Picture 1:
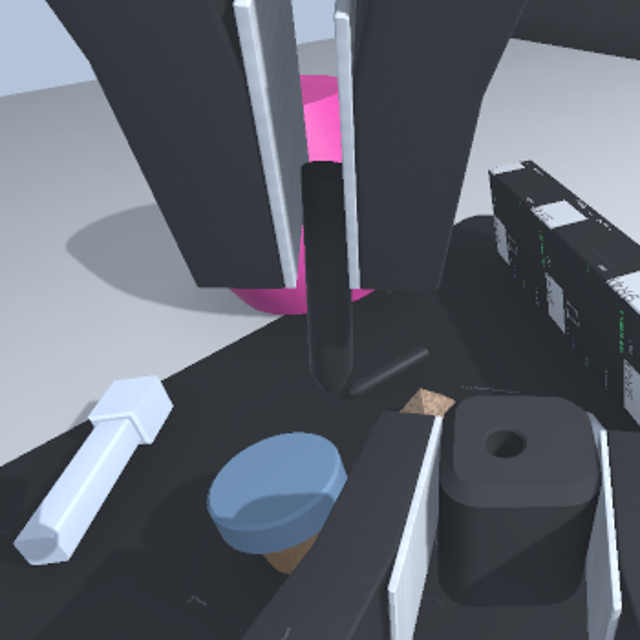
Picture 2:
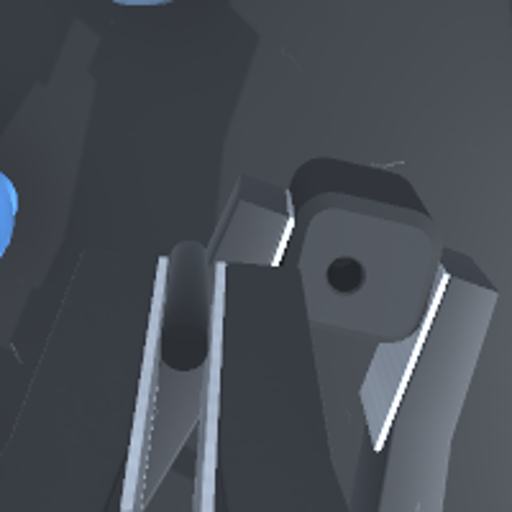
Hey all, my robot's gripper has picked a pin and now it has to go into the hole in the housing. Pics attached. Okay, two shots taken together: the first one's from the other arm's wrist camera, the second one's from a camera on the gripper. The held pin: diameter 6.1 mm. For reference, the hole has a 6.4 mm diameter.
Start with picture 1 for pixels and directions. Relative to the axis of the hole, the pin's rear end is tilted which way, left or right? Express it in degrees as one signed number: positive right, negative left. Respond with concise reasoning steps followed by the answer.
Tip at (331, 386)
30 mm back along its center line: (327, 206)
If it were straight, that would be at (310, 206)
The difference has a component of 17.1 px right
At about 8.21 px/mm, that's 17.1 / 8.21 = 2.1 mm
Its rear end leans asin(2.1 / 30) = 4° that way, so its tip points left
Final answer: 4
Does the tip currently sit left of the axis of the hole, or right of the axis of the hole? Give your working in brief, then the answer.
Tip at (331, 386), hole at (504, 441)
Gap along the axis ≈ 10.0 mm
Pushed straight in, it lands at (337, 433)
Its miss has a component of 167.4 px left
Scale that way ≈ 6.21 px/mm
Offset = 167.4 / 6.21 = 27.0 mm
Final answer: left
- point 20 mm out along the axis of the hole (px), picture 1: (512, 344)
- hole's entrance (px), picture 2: (344, 275)
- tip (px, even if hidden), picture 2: (189, 250)
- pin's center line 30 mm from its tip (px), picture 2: (185, 330)
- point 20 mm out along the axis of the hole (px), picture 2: (356, 323)
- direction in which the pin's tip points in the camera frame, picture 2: [-0.05, -0.14, 0.99]
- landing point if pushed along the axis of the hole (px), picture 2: (195, 231)
